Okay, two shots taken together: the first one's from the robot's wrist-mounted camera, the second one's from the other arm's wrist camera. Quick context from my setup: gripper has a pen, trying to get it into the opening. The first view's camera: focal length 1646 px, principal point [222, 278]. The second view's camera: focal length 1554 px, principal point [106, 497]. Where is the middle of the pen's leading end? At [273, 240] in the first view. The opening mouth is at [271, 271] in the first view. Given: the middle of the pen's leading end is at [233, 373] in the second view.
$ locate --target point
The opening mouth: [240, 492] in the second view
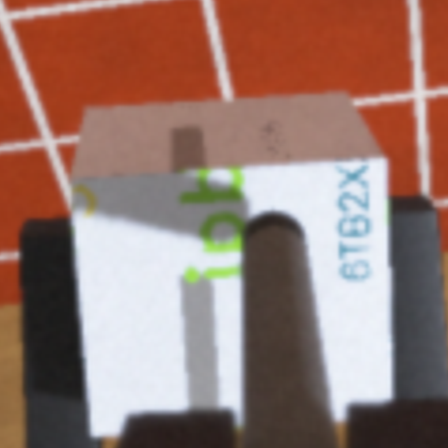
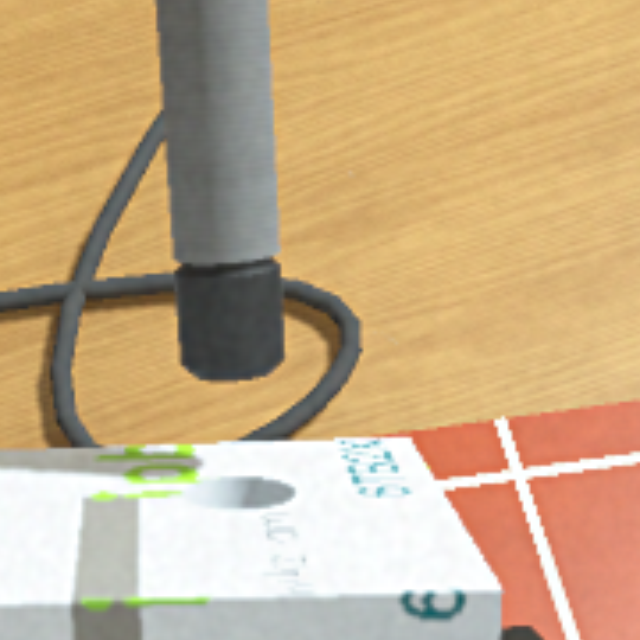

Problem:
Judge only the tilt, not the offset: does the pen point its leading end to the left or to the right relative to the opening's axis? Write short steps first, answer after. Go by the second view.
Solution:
Leading end at [233, 373]
20 mm back along its center line: [217, 100]
If it were straight, that would be at [229, 100]
The difference has a component of 12.5 px to the left
At about 14.0 px/mm, that's 12.5 / 14.0 = 0.9 mm
Its rear end leans asin(0.9 / 20) = 3° that way, so its leading end points to the right
So: Right
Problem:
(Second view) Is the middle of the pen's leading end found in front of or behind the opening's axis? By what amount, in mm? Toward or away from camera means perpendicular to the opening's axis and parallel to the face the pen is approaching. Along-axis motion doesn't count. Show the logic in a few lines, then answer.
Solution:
The second view: leading end at [233, 373], opening at [240, 492]
The first view: leading end at [273, 240], opening at [271, 271]
Let g be the gap along the axis, d the offset away from the second view's camera, and s the offset to the right in the second view
s ≈ -0.4 mm
In the second view it looks 9.0 mm out along the axis: 0.95 g + 0.31 d = 9.0
In the first view it looks -3.6 mm out along the axis: 0.3 g - 0.93 d + 0.21 s = -3.6
Solving: g = 7.5 mm, d = 6.2 mm
So: 6.2 mm behind
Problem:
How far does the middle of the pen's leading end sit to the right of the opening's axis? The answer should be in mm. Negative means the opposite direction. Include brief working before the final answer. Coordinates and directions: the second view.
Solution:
Leading end at [233, 373], opening at [240, 492]
Gap along the axis ≈ 7.5 mm
Pushed straight in, it lands at [234, 468]
Its miss has a component of 5.0 px to the left
Scale that way ≈ 13.36 px/mm
Offset = 5.0 / 13.36 = 0.4 mm
So: -0.4
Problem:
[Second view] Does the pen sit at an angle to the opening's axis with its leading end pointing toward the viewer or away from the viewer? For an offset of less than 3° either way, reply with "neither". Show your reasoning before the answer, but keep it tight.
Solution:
If it were straight, the pen would be seen about 77° from end-on
It's seen about 78° from end-on
Its rear end leans 78 - 77 = 1° away from the viewer, so its leading end points toward the viewer
So: neither
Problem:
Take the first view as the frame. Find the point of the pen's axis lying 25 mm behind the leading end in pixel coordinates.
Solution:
[278, 301]
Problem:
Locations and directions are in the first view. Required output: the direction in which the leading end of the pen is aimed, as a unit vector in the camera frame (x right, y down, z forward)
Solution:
[0.01, -0.28, 0.96]
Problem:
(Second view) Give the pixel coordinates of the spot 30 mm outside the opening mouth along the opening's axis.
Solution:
[234, 68]
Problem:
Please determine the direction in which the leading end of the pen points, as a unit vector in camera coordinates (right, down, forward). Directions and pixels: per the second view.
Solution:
[0.08, 0.96, 0.29]
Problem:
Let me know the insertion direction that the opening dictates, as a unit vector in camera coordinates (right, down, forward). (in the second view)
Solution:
[0.04, 0.95, 0.31]
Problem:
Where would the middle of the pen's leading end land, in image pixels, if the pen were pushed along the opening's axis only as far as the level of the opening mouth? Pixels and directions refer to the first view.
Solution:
[269, 223]
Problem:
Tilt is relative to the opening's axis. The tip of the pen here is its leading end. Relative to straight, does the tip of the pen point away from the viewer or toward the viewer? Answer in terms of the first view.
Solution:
away
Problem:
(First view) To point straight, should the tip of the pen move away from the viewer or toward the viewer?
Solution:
toward
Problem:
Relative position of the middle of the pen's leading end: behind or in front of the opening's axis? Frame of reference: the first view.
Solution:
In front
